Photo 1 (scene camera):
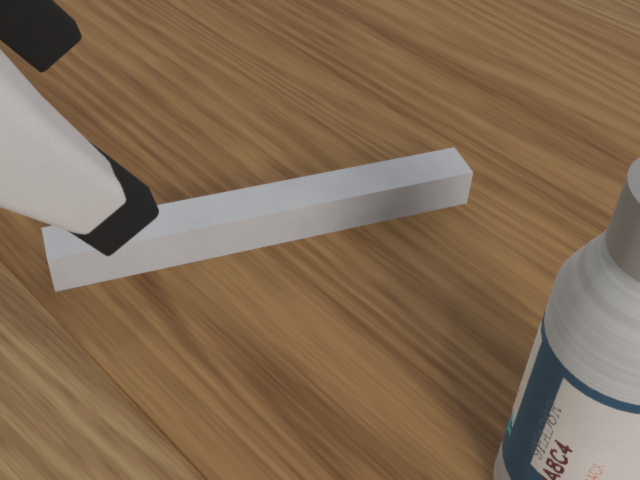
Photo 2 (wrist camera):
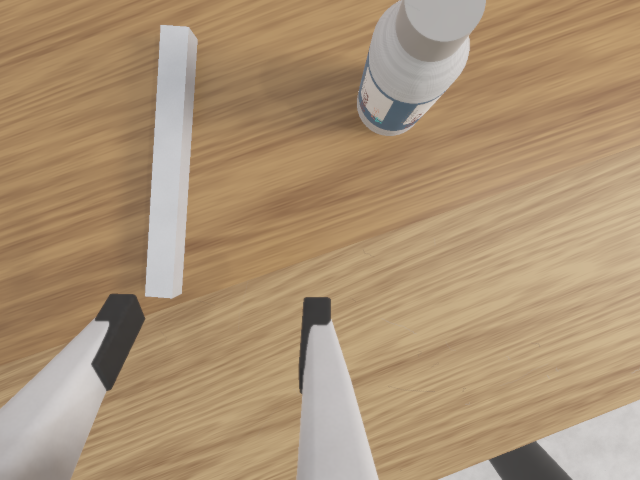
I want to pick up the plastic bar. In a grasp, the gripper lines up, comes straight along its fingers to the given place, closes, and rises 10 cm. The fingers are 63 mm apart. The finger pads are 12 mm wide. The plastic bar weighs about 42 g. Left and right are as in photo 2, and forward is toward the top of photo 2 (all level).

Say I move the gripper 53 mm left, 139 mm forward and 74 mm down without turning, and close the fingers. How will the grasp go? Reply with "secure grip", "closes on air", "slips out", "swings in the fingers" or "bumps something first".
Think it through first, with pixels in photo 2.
Open fingertips: (103, 31) and (215, 32)
Their height above the table: 34 mm
Way in: clear.
Between the pads: nothing. They close 18 mm short of it.
Answer: closes on air

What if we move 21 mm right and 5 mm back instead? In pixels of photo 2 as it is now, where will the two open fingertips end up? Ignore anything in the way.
(196, 321) and (358, 323)

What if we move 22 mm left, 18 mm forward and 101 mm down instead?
(180, 244) and (278, 246)

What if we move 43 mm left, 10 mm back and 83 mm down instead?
(136, 292) and (240, 294)

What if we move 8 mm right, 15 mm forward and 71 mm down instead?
(213, 252) and (325, 254)

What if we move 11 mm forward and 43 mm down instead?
(181, 264) and (308, 266)

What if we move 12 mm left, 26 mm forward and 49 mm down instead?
(162, 235) and (285, 237)

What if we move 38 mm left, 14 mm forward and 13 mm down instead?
(66, 265) and (215, 268)

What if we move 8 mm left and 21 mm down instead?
(144, 296) and (287, 298)
